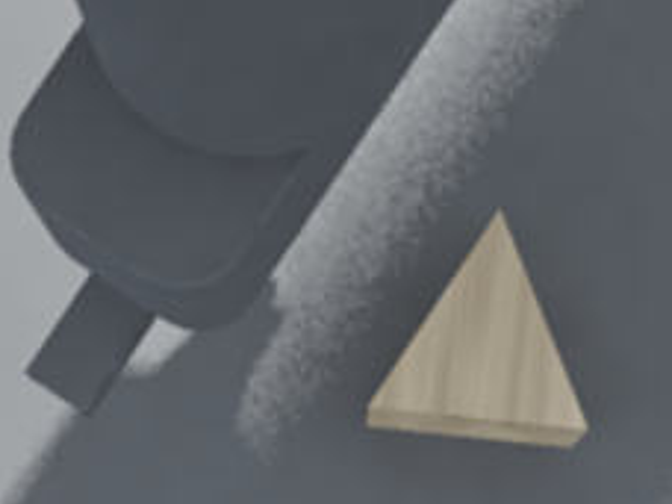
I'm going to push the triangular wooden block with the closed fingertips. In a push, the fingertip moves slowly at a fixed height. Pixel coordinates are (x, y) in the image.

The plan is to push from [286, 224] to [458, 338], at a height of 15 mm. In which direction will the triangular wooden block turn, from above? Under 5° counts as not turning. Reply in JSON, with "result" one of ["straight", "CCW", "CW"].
{"result": "straight"}
